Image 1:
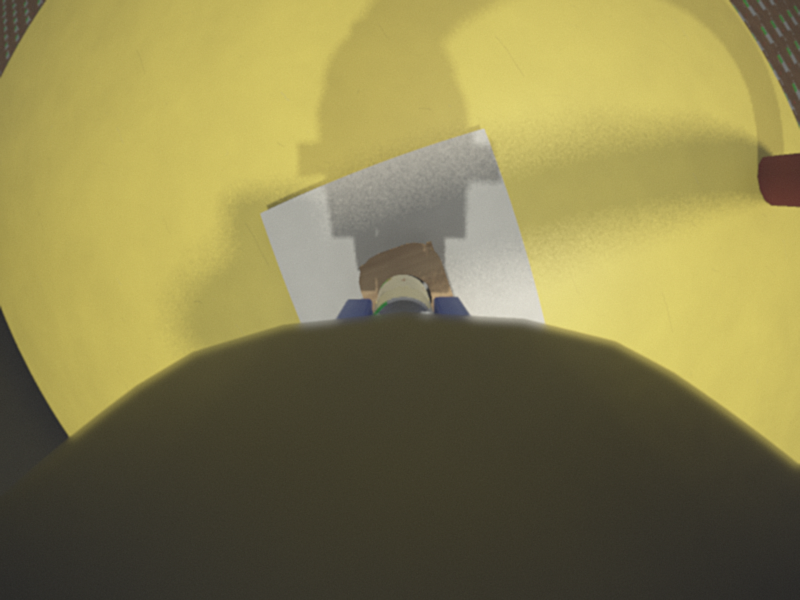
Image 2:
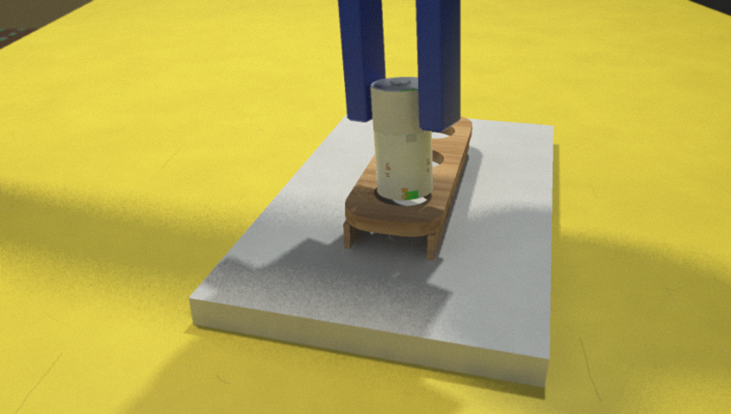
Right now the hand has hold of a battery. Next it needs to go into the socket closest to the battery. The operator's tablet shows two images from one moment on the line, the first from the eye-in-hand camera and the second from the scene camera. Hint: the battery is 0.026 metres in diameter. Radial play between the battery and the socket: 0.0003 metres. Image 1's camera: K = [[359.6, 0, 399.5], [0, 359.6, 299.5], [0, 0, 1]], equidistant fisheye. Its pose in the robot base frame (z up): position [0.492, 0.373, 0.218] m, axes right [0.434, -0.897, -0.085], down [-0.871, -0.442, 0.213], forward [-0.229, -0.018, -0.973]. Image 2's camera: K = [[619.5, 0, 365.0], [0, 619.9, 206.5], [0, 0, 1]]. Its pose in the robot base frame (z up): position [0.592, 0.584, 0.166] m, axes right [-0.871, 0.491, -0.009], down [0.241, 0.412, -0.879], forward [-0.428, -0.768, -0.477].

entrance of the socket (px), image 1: (406,299)
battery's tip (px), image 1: (402,299)
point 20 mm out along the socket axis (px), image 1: (404,308)
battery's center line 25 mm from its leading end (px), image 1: (403,312)
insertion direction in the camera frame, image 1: [0.09, -0.21, 0.97]
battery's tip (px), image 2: (404,189)
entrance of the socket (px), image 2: (402,192)
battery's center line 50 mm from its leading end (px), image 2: (400,83)
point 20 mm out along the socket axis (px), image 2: (402,153)
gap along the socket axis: 2.5 mm
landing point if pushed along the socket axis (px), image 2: (404,194)
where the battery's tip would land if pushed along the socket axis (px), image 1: (403,298)

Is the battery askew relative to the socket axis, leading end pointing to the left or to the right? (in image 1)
left

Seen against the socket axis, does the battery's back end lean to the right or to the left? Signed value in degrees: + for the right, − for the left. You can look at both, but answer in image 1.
+5

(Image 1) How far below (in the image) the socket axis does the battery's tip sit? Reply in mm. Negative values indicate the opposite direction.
-0.7

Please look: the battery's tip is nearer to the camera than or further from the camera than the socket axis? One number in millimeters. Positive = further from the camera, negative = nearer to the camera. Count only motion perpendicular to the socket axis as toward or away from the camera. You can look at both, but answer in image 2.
-1.6

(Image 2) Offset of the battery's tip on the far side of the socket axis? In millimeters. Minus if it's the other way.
-1.6

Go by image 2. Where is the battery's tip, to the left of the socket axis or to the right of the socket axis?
right

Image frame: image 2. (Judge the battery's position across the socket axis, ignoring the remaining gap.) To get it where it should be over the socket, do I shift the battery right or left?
left
